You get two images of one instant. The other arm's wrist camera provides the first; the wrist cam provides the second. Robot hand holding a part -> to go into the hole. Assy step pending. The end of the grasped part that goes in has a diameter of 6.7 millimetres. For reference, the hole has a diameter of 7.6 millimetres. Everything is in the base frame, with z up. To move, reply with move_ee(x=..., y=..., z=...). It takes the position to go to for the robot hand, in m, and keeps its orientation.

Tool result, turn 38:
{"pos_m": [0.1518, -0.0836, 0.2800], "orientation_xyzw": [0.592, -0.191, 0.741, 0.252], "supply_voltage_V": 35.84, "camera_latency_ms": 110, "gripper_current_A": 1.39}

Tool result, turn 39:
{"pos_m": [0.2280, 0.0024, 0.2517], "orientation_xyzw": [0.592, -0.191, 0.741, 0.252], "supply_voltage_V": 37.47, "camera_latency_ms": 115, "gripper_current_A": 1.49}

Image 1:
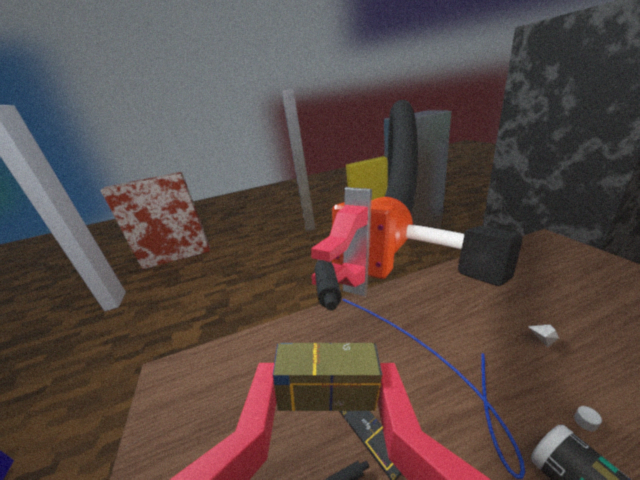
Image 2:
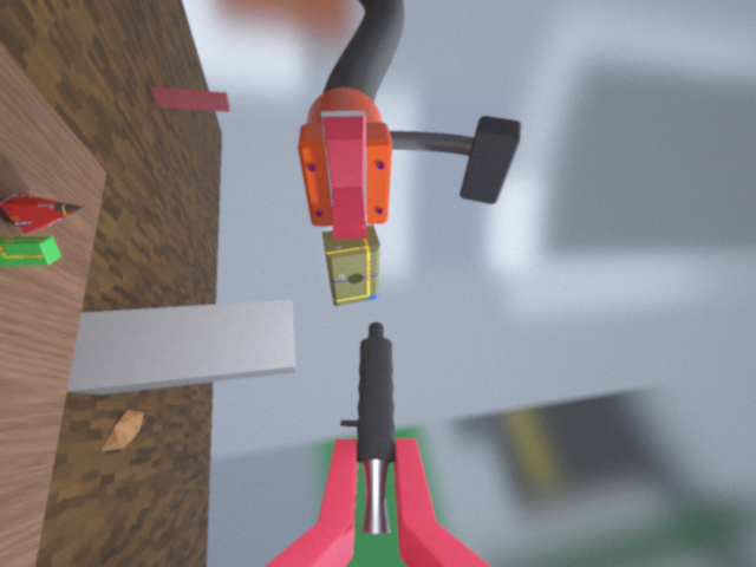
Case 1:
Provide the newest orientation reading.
[0.592, -0.191, 0.741, 0.252]
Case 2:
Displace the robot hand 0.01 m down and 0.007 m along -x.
move_ee(x=0.2210, y=0.0024, z=0.2417)
